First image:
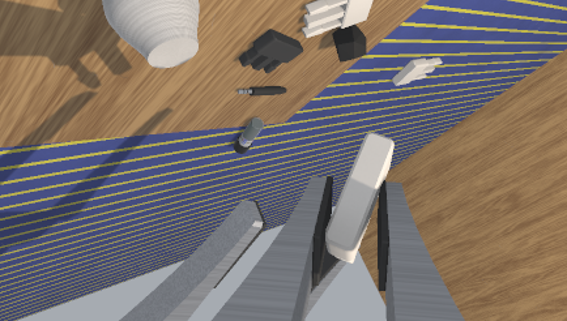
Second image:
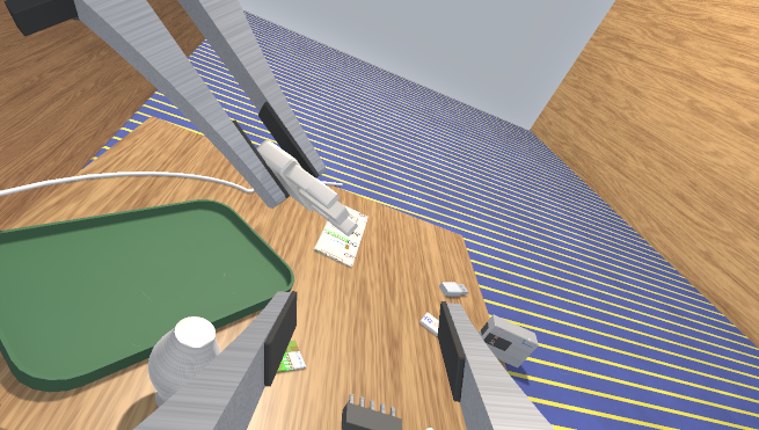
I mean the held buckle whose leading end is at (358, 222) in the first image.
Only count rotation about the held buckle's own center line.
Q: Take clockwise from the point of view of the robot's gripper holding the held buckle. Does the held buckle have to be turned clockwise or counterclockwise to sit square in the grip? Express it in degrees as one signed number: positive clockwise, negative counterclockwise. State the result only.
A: -18
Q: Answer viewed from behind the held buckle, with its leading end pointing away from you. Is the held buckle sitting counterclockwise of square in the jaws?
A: no
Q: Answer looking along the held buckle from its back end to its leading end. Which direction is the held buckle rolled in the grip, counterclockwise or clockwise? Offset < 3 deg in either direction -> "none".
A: clockwise
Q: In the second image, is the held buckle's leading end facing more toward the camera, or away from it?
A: toward
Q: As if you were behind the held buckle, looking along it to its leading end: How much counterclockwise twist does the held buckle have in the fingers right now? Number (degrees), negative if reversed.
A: -18
